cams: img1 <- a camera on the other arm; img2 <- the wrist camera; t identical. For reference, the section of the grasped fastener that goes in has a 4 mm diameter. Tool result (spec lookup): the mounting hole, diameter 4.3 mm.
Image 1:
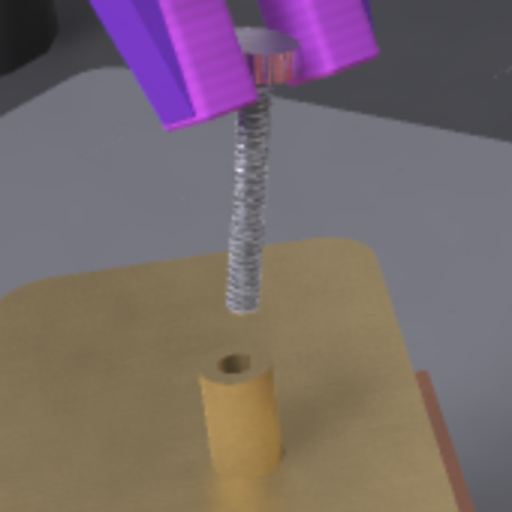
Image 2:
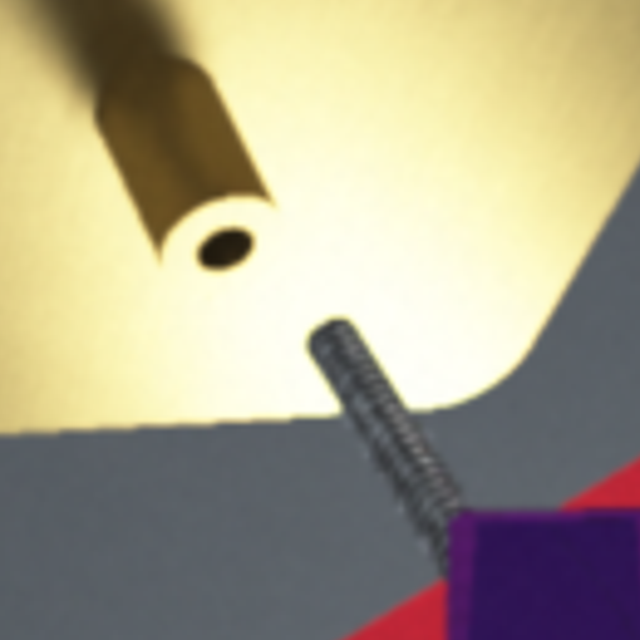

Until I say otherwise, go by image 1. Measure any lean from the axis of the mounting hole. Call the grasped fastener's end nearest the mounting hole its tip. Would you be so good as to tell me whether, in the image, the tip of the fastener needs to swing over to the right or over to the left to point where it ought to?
It needs to swing 10° over to the right.
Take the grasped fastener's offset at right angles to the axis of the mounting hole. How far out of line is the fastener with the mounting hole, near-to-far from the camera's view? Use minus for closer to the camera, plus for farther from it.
-3 mm
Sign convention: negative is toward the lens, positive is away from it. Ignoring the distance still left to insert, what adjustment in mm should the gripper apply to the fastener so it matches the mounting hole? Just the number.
3
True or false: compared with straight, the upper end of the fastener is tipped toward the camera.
False
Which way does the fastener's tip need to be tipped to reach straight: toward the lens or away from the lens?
Away from the lens, by 3°.
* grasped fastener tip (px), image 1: (242, 307)
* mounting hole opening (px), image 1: (235, 363)
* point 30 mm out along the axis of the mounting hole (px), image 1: (205, 135)
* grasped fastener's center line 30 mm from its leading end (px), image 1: (257, 61)
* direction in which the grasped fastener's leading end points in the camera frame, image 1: [-0.06, 0.97, 0.25]
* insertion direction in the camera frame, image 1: [0.10, 0.95, 0.31]
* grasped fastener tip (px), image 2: (330, 337)
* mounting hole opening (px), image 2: (225, 249)
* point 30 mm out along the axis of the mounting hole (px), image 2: (406, 619)
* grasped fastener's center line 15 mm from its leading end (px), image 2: (427, 493)
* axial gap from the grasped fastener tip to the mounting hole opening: 9 mm
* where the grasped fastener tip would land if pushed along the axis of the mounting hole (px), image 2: (276, 231)
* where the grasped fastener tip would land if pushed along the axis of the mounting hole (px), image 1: (251, 376)
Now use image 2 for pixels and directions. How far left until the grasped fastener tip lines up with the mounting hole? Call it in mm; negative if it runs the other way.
4
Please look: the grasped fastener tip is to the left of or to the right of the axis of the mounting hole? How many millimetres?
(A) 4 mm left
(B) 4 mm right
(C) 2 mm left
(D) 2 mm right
B
